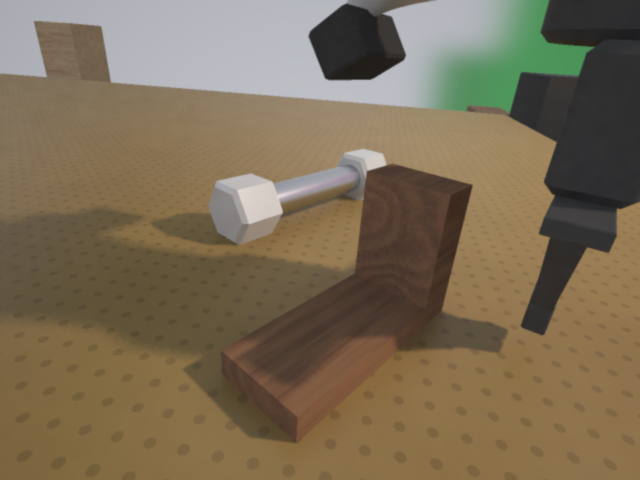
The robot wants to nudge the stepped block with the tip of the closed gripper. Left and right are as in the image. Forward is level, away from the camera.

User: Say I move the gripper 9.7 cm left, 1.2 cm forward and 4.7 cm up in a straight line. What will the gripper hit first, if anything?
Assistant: The stepped block
